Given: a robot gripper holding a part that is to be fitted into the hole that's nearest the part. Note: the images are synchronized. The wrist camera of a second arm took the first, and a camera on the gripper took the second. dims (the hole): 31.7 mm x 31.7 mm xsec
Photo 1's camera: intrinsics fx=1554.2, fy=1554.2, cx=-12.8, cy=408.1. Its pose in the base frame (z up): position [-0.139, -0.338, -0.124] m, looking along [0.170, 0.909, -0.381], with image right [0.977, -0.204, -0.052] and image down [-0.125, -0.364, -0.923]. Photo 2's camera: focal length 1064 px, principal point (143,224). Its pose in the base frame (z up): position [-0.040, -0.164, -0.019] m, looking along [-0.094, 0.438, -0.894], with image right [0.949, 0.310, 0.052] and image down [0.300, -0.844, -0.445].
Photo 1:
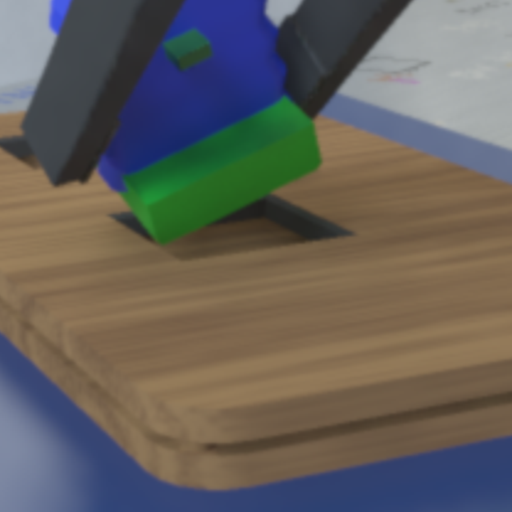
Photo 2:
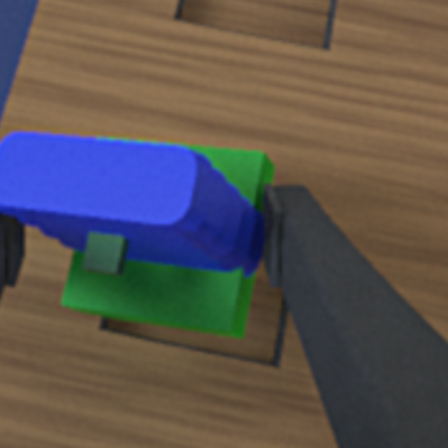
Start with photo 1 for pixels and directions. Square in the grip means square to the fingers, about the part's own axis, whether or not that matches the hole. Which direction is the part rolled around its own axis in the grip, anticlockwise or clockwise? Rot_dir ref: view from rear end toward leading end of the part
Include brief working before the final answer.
Across its leading end, its midline runs from (128,204) to (277,130)
Square in the fingers, that would run from (137,211) to (267,123)
So it's rolled about 12° clockwise
Answer: clockwise
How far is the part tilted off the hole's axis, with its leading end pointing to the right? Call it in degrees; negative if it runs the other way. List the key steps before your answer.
Leading end at (203,167)
20 mm back along its center line: (177,73)
If it were straight, that would be at (203,52)
The difference has a component of 25.3 px to the left
At about 5.96 px/mm, that's 25.3 / 5.96 = 4.2 mm
Its rear end leans asin(4.2 / 20) = 12° that way, so its leading end points to the right
Answer: 12
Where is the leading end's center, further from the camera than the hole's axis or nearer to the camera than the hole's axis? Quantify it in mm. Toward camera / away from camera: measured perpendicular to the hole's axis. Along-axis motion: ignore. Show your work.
Photo 1: leading end at (203,167), hole at (227,224)
Photo 2: leading end at (179,242), hole at (204,267)
Let g be the gap along the axis, d the offset away from photo 1's camera, and s the offset to the right in photo 1
s ≈ -4.3 mm
In photo 1 it looks 10.0 mm out along the axis: 0.96 g + 0.27 d = 10.0
In photo 2 it looks 3.1 mm out along the axis: 0.42 g + 0.83 d - 0.36 s = 3.1
Solving: g = 11.5 mm, d = -4.0 mm
Answer: nearer, 4.0 mm
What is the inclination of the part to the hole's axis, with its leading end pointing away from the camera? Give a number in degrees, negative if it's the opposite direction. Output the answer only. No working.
23
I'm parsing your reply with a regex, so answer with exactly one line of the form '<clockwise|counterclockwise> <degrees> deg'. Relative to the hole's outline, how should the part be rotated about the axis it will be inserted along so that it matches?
counterclockwise 2 deg
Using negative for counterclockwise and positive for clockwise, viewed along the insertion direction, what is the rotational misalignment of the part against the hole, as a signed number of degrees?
+2°
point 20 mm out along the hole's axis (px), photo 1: (228,114)
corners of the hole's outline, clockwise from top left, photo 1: (112,214), (265,193), (350,234), (184,259)
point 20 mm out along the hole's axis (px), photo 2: (216,219)
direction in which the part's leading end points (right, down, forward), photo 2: [0.35, 0.26, 0.90]
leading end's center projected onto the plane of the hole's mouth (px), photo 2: (174,268)
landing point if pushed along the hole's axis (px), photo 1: (203,230)
